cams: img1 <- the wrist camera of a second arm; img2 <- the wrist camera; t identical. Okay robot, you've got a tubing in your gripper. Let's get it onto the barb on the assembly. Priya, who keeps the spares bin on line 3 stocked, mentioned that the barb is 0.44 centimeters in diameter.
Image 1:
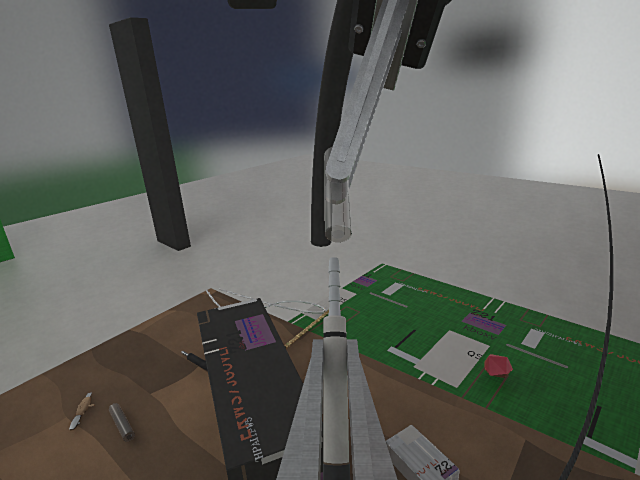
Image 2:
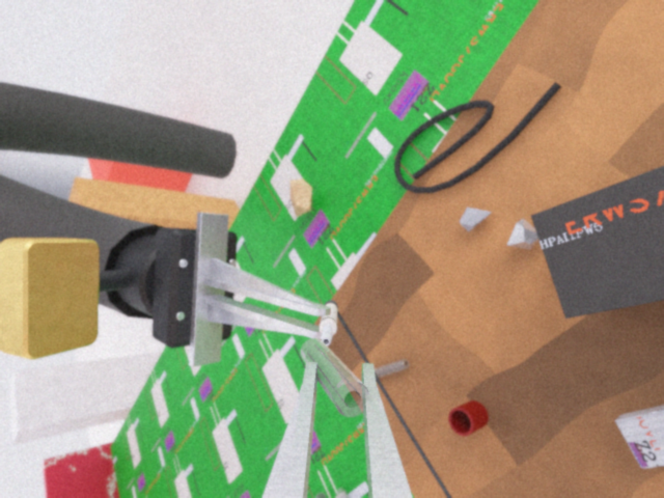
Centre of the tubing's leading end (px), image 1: (338, 234)
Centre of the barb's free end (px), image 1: (334, 258)
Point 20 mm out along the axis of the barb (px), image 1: (333, 210)
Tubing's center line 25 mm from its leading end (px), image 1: (336, 187)
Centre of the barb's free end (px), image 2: (326, 341)
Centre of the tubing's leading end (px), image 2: (313, 350)
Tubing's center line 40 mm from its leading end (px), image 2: (346, 391)
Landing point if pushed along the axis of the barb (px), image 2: (314, 345)
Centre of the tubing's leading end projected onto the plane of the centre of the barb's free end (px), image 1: (338, 254)
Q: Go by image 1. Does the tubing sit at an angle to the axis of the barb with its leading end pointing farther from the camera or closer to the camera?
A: Closer
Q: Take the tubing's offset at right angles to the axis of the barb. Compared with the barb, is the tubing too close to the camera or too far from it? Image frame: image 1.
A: Too close
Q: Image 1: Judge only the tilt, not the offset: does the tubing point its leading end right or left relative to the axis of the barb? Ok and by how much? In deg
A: Right, 1 deg
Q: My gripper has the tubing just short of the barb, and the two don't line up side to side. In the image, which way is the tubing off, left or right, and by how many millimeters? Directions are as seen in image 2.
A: Left, 4.2 mm
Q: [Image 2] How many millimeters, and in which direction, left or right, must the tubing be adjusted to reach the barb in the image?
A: 4.2 mm, right
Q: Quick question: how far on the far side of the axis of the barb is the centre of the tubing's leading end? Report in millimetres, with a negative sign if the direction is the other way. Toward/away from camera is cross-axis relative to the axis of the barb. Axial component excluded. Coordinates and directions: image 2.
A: 2.2
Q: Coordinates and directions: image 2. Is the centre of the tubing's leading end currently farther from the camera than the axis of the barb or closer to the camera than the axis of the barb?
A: Farther
